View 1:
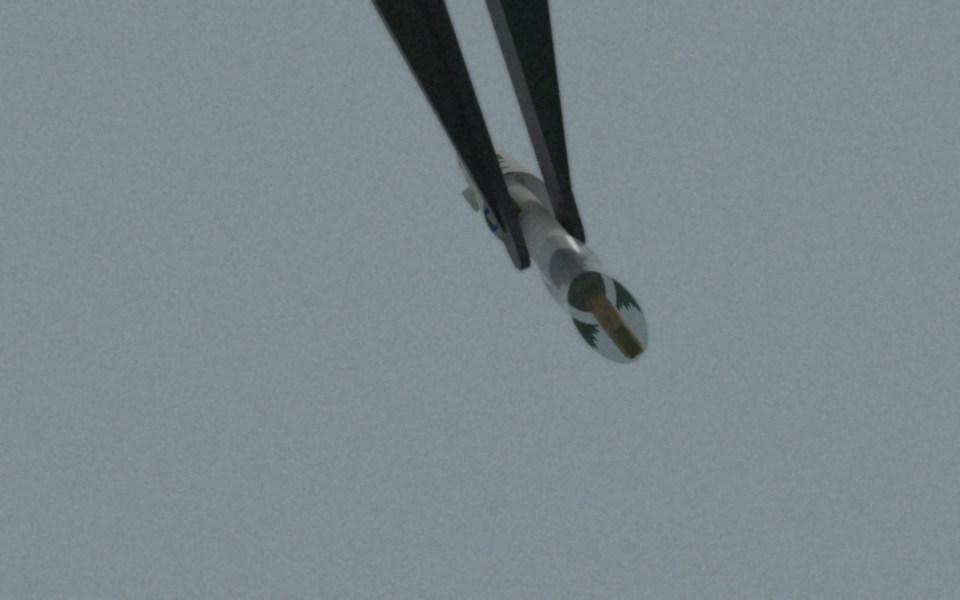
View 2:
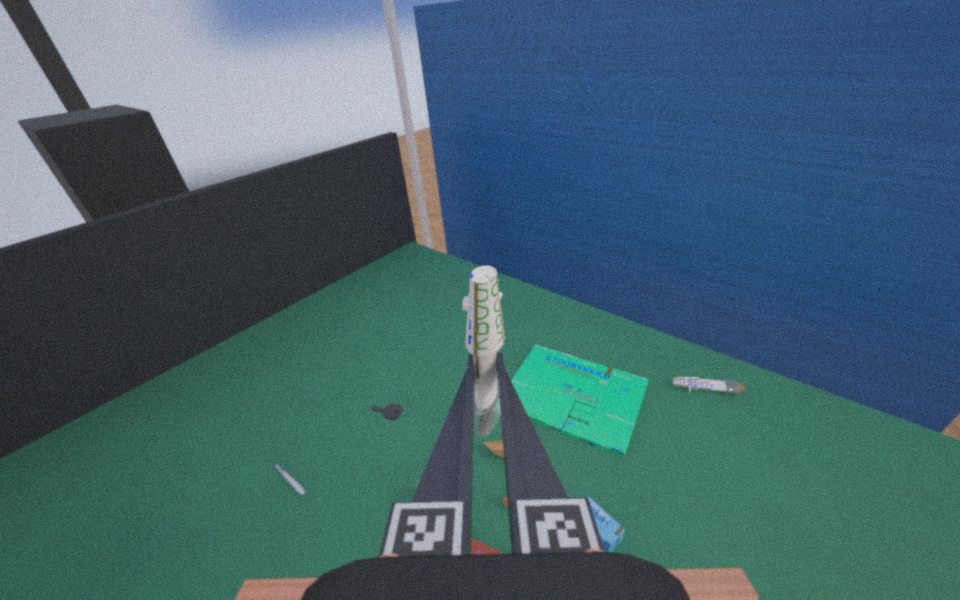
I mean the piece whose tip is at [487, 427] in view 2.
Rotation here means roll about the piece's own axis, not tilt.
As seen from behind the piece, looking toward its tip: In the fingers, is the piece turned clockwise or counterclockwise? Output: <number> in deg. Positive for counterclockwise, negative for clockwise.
-19
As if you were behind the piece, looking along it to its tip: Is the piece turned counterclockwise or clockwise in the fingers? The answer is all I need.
Clockwise
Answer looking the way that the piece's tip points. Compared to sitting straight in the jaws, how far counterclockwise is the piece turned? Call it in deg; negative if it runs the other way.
-19
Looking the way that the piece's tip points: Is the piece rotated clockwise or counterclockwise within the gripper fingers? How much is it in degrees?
Clockwise, 19 degrees
